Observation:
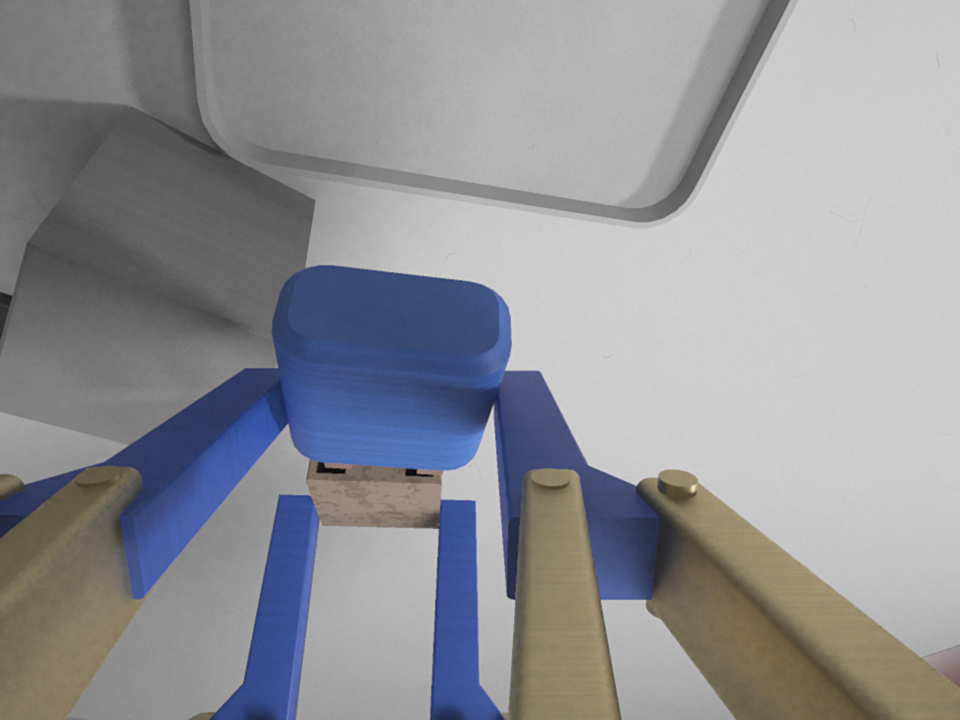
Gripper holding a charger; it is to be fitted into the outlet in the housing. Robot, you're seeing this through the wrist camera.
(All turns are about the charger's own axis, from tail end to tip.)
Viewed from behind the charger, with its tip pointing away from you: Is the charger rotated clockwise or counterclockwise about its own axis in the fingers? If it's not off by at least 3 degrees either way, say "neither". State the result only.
neither
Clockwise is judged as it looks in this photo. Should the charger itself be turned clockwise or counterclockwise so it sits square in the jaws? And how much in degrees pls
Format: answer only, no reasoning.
0 degrees
